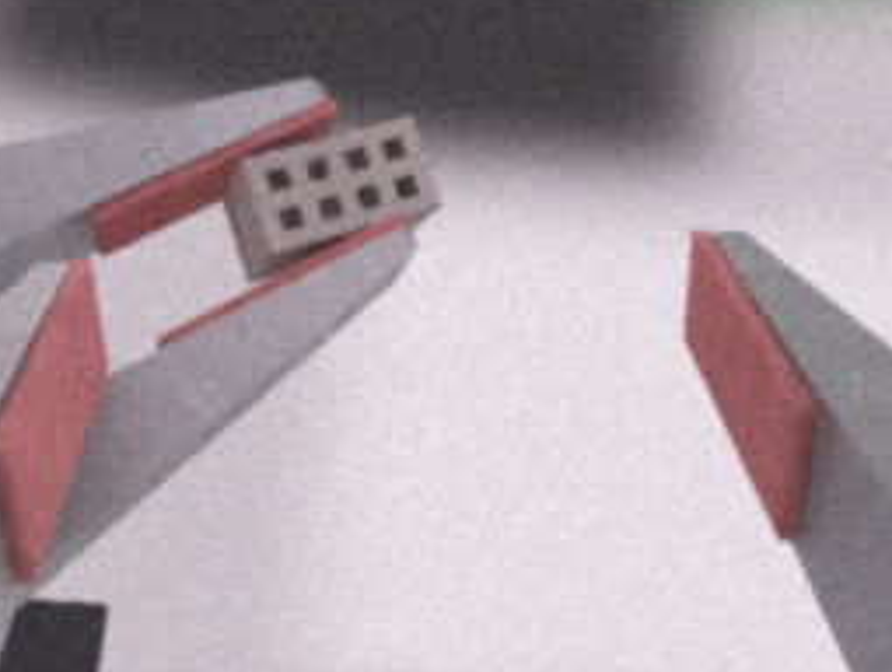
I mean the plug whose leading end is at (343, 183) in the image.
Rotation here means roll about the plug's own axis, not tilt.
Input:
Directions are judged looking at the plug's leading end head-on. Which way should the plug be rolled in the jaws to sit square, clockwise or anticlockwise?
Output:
anticlockwise
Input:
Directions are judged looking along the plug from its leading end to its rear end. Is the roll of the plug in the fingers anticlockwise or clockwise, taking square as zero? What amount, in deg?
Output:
11.0 degrees clockwise
